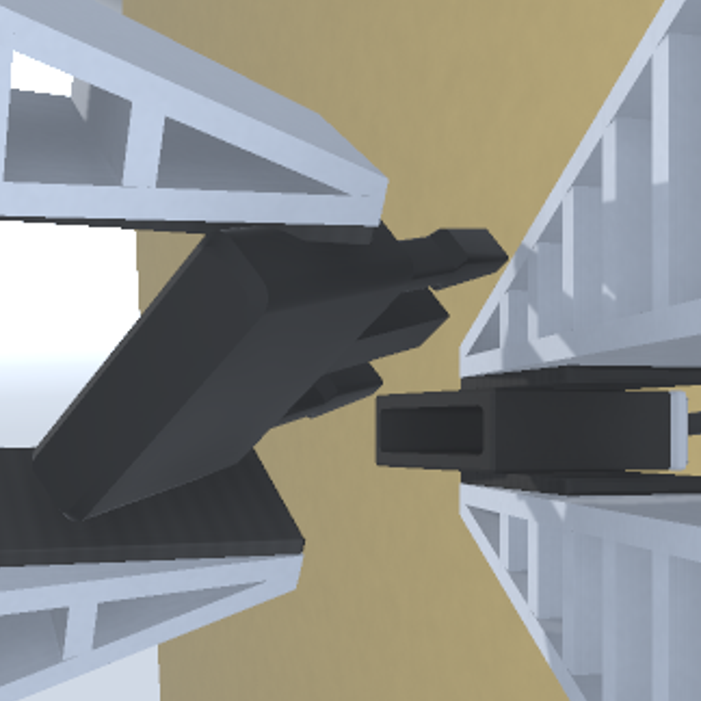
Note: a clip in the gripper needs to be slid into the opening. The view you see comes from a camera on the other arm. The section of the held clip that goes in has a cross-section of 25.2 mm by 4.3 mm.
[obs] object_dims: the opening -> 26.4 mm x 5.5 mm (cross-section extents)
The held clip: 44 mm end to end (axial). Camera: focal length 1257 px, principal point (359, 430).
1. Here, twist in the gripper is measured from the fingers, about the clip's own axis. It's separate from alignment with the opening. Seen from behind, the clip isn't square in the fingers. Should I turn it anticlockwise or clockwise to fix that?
anticlockwise
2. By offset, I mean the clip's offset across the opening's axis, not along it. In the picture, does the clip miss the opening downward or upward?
It misses upward in the picture.
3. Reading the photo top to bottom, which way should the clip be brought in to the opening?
Toward the bottom
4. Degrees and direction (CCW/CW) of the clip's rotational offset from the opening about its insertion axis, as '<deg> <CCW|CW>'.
33 CCW
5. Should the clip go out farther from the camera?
Yes
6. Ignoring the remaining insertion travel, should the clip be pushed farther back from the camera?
Yes.
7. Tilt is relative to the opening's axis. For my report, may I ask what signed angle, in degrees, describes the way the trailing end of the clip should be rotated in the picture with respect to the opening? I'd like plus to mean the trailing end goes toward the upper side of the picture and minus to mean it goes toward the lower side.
+10°
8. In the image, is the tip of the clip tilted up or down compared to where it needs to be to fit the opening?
up
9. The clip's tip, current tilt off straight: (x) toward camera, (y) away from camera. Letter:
y
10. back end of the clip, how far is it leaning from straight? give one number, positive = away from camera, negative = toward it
-33°
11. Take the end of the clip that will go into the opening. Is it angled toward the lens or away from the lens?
Away from the lens
